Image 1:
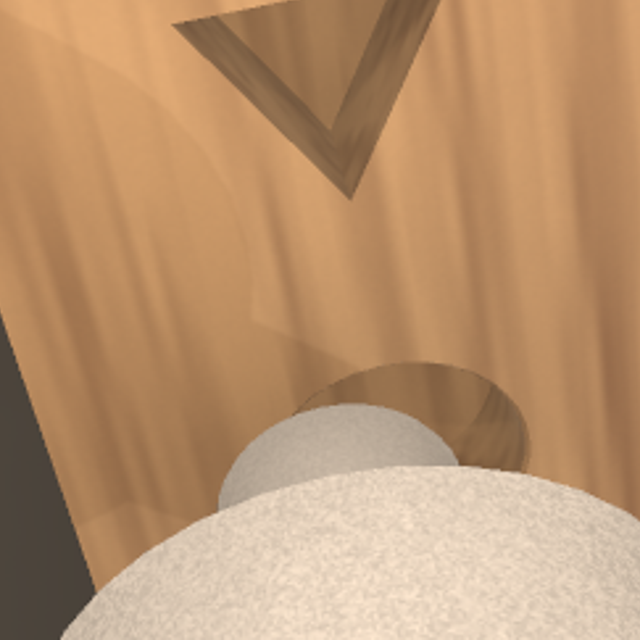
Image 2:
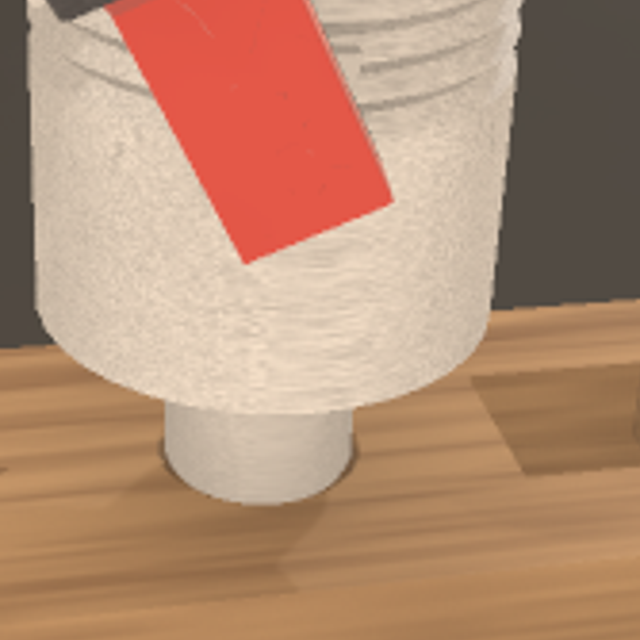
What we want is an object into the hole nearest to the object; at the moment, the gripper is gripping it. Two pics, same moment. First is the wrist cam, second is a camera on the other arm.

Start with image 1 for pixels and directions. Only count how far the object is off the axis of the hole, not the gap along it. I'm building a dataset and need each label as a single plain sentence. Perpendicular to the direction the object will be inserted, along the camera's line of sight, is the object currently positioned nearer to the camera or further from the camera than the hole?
It is positioned nearer to the camera.
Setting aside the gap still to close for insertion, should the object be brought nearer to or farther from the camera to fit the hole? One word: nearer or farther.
farther
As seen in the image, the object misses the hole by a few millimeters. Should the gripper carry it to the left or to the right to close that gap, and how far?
To the right, 6.5 mm
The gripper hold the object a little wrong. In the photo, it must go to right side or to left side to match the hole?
Right side
